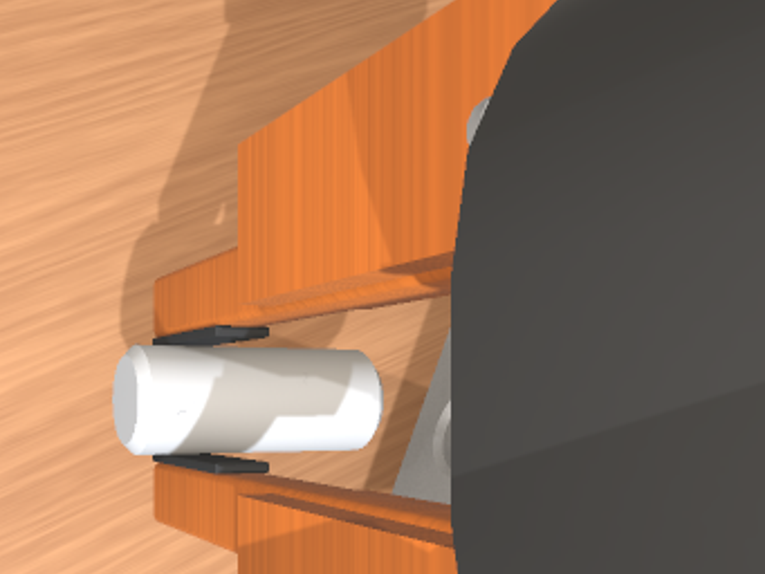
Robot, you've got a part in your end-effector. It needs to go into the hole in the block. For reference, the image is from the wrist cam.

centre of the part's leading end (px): x=361, y=399
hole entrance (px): x=474, y=424
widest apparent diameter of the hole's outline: 103 px
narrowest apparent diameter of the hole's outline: 63 px
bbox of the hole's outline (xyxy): [437, 378, 515, 471]
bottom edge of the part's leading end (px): x=354, y=437
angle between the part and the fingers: 90°
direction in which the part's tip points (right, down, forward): [0.94, 0.00, 0.35]
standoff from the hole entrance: 26 mm
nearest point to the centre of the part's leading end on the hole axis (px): x=382, y=373
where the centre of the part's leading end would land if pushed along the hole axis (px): x=452, y=449
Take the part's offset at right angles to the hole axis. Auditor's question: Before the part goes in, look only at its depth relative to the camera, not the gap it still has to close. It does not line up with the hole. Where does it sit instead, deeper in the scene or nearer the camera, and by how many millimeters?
Deeper in the scene, 2 mm
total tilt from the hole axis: 25°
